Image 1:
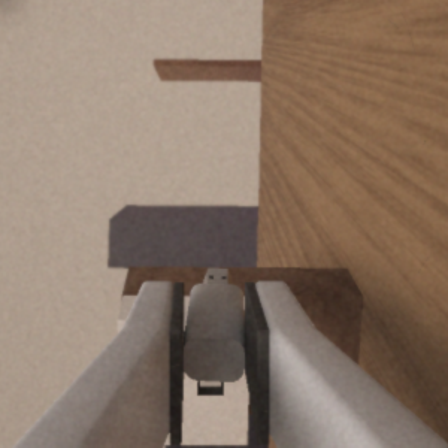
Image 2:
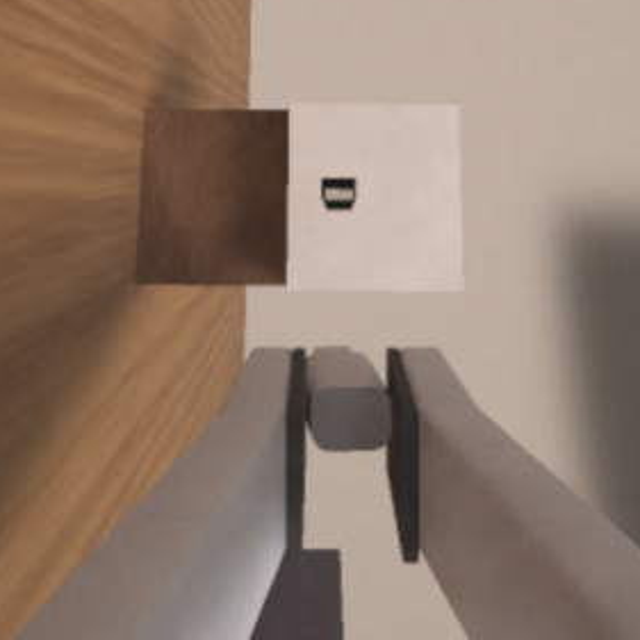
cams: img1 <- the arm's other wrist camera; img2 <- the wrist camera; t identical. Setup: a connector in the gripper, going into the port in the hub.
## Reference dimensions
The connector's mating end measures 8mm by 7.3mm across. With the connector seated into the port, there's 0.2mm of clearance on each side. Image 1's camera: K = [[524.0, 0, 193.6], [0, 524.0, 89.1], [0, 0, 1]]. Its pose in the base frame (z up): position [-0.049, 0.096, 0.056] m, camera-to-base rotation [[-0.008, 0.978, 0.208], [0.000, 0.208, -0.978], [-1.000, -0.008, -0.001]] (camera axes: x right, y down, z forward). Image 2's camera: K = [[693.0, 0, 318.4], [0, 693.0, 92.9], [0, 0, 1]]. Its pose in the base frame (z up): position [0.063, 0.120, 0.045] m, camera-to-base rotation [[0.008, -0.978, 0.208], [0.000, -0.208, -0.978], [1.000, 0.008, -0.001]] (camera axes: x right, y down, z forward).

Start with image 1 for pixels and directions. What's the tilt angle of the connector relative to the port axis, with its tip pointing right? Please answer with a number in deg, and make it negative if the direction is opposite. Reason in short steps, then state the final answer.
Tip at [218, 279]
30 mm back along its center line: [214, 342]
If it were straight, that would be at [224, 347]
The difference has a component of 8.9 px left
At about 4.27 px/mm, that's 8.9 / 4.27 = 2.1 mm
Its tail end leans asin(2.1 / 30) = 4° that way, so its tip points right
=> 4

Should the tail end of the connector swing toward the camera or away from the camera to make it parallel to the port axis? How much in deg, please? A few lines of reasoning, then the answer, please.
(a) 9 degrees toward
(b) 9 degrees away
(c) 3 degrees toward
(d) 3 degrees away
Tip at [218, 279]
30 mm back along its center line: [214, 342]
If it were straight, that would be at [224, 347]
The difference has a component of 5.2 px toward the camera
At about 3.85 px/mm, that's 5.2 / 3.85 = 1.4 mm
Its tail end leans asin(1.4 / 30) = 3° that way, so its tip points away from the camera
=> d

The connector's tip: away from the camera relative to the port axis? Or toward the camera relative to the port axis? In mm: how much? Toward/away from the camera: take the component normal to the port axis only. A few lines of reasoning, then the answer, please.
Tip at [218, 279], port at [210, 384]
Gap along the axis ≈ 3.2 mm
Pushed straight in, it lands at [217, 274]
Its miss has a component of 110.1 px toward the camera
Scale that way ≈ 2.99 px/mm
Offset = 110.1 / 2.99 = 36.8 mm
=> toward, 36.8 mm
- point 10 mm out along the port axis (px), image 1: [211, 409]
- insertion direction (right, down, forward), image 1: [0.00, -0.17, 0.99]
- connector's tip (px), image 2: [331, 363]
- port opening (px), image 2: [339, 194]
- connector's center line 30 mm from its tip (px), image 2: [346, 406]
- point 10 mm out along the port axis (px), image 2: [340, 192]
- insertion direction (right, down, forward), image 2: [0.00, 0.17, 0.99]
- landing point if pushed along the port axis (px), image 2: [331, 360]

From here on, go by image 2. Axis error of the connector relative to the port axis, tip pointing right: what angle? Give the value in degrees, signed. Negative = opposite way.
-4
